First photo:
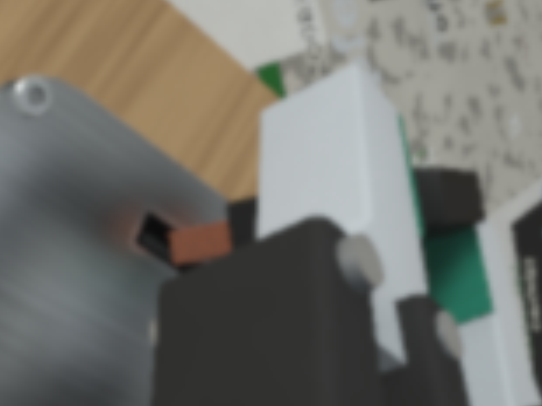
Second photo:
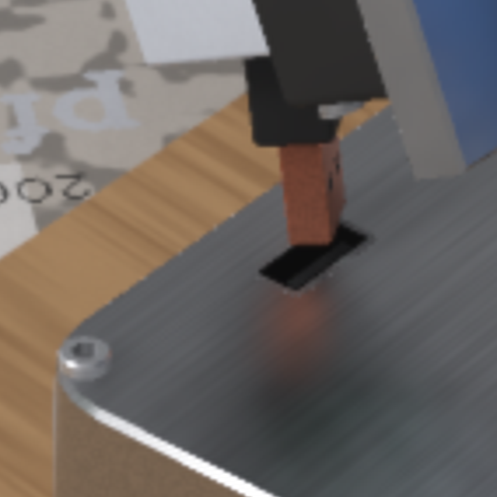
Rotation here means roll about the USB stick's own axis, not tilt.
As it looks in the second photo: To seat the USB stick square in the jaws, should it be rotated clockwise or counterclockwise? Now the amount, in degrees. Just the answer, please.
Clockwise, 30 deg
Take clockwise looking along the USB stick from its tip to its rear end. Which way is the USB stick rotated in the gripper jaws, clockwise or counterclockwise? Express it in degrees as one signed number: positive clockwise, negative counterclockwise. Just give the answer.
30
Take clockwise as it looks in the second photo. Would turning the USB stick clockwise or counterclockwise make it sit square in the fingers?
Clockwise
